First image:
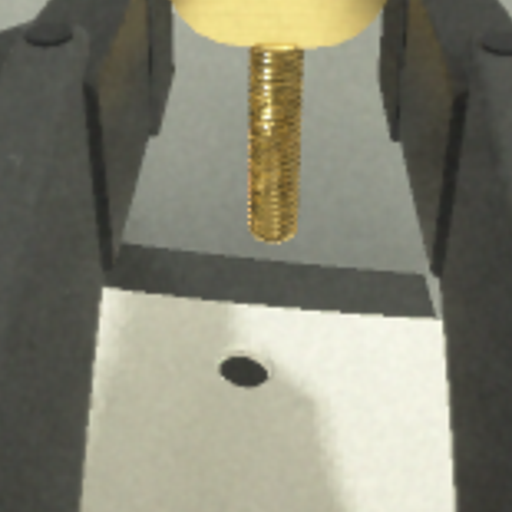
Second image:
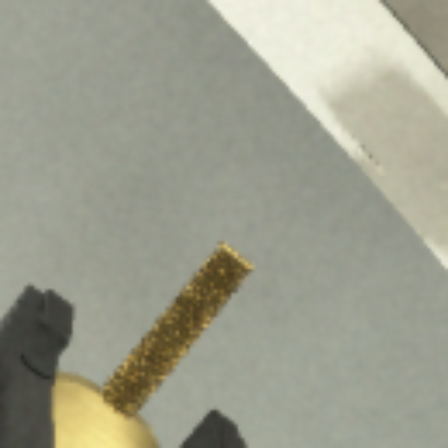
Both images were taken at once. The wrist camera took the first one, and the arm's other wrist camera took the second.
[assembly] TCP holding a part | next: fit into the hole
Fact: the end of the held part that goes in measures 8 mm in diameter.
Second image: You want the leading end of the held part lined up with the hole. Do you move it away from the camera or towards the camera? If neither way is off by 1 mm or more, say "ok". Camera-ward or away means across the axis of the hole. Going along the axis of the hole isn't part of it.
Towards
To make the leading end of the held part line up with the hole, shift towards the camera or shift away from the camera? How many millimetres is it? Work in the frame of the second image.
5.1 mm towards
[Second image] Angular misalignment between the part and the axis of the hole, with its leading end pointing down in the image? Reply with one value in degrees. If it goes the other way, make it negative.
-9
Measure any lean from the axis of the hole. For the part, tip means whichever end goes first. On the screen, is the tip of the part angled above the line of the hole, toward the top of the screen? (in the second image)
Yes
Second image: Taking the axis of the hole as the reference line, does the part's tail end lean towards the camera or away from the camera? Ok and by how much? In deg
2° away
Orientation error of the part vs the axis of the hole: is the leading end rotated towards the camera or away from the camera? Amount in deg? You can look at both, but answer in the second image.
2° towards
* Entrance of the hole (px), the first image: [245, 365]
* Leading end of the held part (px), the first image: [272, 229]
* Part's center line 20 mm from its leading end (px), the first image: [275, 119]
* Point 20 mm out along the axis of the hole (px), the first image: [264, 278]
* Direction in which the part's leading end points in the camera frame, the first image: [-0.02, 0.91, 0.41]
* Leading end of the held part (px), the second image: [238, 253]
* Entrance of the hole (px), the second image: [363, 152]
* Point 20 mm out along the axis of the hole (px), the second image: [271, 237]
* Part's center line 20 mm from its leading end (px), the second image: [163, 346]
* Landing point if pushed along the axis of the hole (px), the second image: [353, 147]
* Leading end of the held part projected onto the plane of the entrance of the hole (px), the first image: [247, 344]
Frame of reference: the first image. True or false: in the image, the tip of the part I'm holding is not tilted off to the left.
True
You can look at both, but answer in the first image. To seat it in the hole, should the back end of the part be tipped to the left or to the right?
right
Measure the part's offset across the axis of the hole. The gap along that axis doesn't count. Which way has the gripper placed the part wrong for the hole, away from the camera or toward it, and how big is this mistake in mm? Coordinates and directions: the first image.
Away from the camera, 5.3 mm.
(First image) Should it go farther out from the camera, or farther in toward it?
Farther in toward the camera, 5.3 mm.
